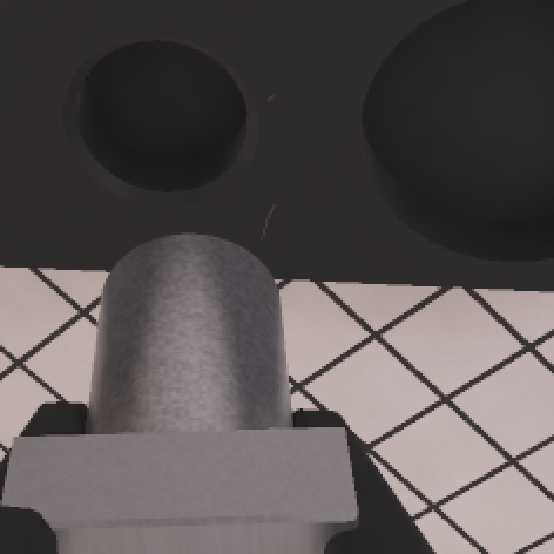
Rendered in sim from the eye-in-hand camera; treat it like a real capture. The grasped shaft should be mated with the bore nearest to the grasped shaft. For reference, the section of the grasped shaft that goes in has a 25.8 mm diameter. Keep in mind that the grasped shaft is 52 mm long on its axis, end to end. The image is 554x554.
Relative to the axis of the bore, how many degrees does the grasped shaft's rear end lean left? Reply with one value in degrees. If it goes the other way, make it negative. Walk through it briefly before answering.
Tip at [190, 297]
30 mm back along its center line: [189, 465]
If it were straight, that would be at [163, 459]
The difference has a component of 26.6 px right
At about 8.38 px/mm, that's 26.6 / 8.38 = 3.2 mm
Its rear end leans asin(3.2 / 30) = 6° that way, so its tip points left
Final answer: -6
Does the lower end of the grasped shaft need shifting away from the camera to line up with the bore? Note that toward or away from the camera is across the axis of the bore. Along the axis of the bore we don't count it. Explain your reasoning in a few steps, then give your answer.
Tip at [190, 297], bore at [159, 124]
Gap along the axis ≈ 41.5 mm
Pushed straight in, it lands at [215, 148]
Its miss has a component of 11.7 px away from the camera
Scale that way ≈ 4.83 px/mm
Offset = 11.7 / 4.83 = 2.4 mm
Final answer: no
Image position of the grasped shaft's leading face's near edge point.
[204, 237]
